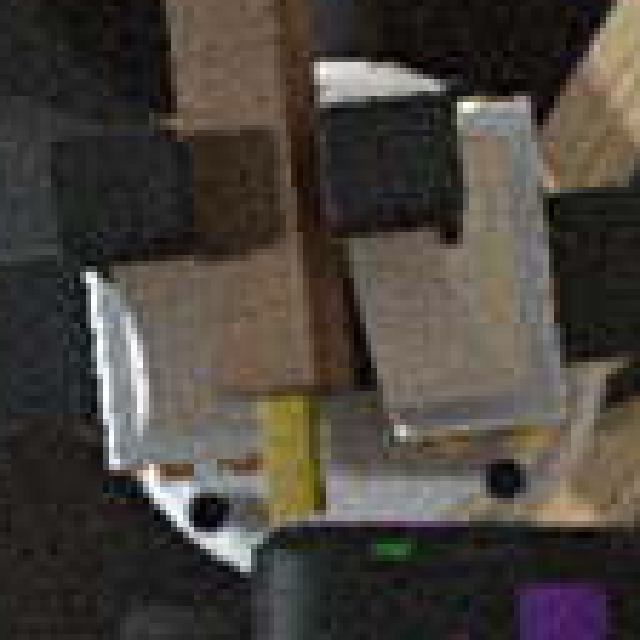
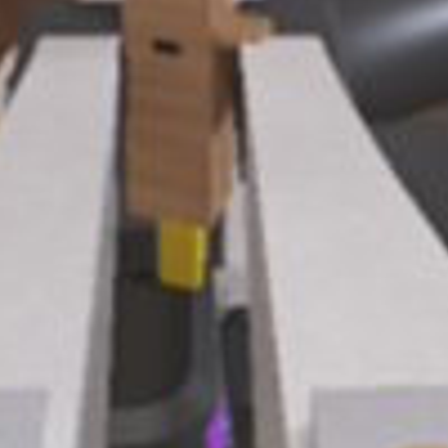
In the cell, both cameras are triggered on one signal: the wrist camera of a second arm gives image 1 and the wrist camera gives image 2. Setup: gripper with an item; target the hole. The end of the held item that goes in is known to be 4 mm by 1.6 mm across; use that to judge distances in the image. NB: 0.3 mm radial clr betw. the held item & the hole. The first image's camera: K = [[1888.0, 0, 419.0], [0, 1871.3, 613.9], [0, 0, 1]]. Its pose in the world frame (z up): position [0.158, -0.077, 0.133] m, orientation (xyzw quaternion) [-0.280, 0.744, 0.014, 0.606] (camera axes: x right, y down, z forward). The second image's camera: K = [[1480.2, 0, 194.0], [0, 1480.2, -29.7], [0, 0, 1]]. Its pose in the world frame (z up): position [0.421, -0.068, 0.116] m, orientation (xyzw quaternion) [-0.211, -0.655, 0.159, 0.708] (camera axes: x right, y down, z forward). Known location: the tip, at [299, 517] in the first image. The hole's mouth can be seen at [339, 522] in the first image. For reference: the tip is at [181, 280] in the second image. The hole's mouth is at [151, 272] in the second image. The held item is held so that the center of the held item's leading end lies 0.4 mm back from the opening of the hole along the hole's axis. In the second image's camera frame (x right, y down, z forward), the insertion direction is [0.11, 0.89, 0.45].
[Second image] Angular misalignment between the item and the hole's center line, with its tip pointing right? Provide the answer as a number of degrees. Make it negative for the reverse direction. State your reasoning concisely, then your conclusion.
Tip at [181, 280]
20 mm back along its center line: [180, 100]
If it were straight, that would be at [155, 102]
The difference has a component of 25.7 px right
At about 11.19 px/mm, that's 25.7 / 11.19 = 2.3 mm
Its rear end leans asin(2.3 / 20) = 7° that way, so its tip points left
Final answer: -7
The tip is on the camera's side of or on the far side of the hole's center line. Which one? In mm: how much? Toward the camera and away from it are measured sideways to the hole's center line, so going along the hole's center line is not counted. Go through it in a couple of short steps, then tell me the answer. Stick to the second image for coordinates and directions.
The second image: tip at [181, 280], hole at [151, 272]
The first image: tip at [299, 517], hole at [339, 522]
Let g be the gap along the axis, d the offset away from the second image's camera, and s the offset to the right in the second image
s ≈ 2.7 mm
In the second image it looks -1.2 mm out along the axis: 0.79 g + 0.61 d - 0.01 s = -1.2
In the first image it looks 0.4 mm out along the axis: 1.0 g = 0.4
Solving: g = 0.4 mm, d = -2.4 mm
Final answer: camera's side, 2.4 mm
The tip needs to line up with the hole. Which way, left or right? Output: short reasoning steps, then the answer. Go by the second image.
Tip at [181, 280], hole at [151, 272]
Gap along the axis ≈ 0.4 mm
Pushed straight in, it lands at [181, 283]
Its miss has a component of 28.5 px right
Scale that way ≈ 10.41 px/mm
Offset = 28.5 / 10.41 = 2.7 mm
Final answer: left
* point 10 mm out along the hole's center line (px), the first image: [339, 380]
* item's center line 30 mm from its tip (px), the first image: [249, 95]
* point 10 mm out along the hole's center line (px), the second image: [137, 187]
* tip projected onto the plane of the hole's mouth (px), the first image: [299, 522]
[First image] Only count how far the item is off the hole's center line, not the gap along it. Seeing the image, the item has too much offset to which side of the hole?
The left
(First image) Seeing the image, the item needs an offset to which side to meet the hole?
The right
